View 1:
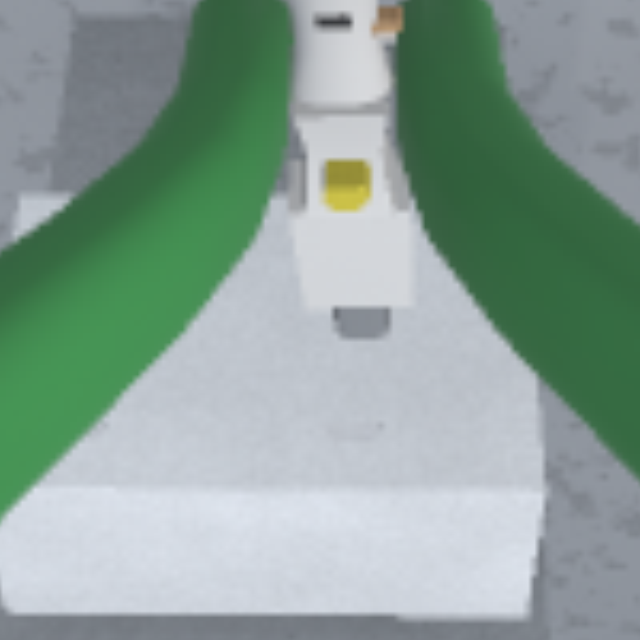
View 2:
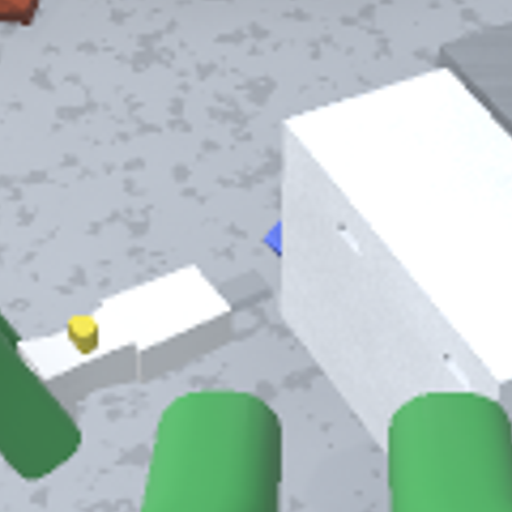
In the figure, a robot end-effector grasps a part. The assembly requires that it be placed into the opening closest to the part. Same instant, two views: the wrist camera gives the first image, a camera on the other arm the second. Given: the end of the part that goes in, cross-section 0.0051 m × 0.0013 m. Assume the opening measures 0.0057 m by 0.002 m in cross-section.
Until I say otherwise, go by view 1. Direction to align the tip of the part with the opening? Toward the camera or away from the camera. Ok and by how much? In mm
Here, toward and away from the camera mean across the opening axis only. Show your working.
View 1: tip at x=363, y=332, opening at x=353, y=431
View 2: tip at x=262, y=281, opening at x=349, y=238
Let g be the gap along the axis, d the offset away from view 1's camera, and s the offset to the right in view 1
s ≈ 0.8 mm
In view 1 it looks 8.8 mm out along the axis: 0.53 g + 0.85 d = 8.8
In view 2 it looks 12.0 mm out along the axis: 0.92 g + 0.28 d + 0.26 s = 12.0
Solving: g = 11.9 mm, d = 2.9 mm
Answer: 2.9 mm toward
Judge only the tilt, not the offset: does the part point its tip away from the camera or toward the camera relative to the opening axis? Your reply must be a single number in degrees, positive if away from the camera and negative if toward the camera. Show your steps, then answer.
If it were straight, the part would be seen about 35° from end-on
It's seen about 37° from end-on
Its rear end leans 37 - 35 = 2° away from the camera, so its tip points toward the camera
Answer: -2
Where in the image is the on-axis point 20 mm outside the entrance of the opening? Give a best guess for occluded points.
x=354, y=305
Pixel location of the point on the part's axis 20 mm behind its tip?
x=350, y=186
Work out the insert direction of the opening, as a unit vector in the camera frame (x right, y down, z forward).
[0.00, 0.71, 0.71]
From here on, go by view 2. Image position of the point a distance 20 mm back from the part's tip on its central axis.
x=122, y=342
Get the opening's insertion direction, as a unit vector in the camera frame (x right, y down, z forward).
[0.88, -0.33, 0.34]
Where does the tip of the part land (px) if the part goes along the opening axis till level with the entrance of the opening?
x=345, y=252
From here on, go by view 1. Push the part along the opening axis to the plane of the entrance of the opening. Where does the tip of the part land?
x=361, y=404
